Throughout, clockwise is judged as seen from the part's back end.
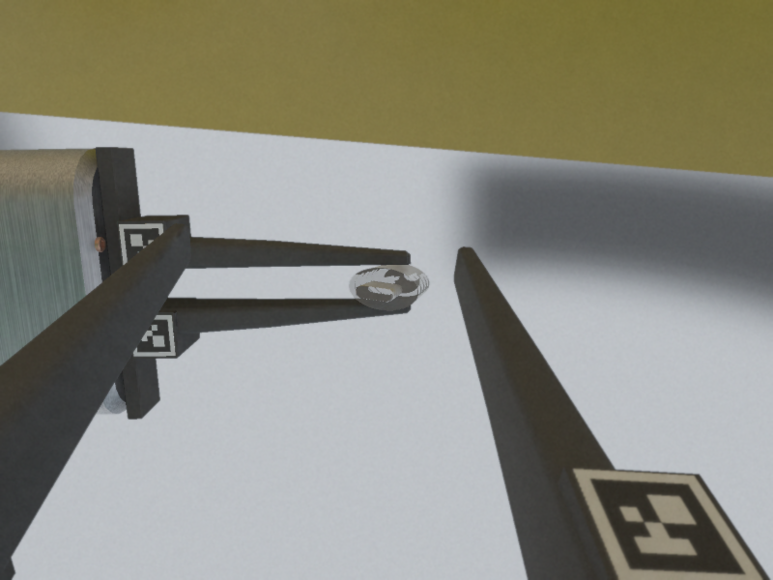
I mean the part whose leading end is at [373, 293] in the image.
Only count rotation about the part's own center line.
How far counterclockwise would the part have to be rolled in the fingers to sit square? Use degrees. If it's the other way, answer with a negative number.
-7.1
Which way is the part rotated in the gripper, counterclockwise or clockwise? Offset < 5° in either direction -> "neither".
Counterclockwise
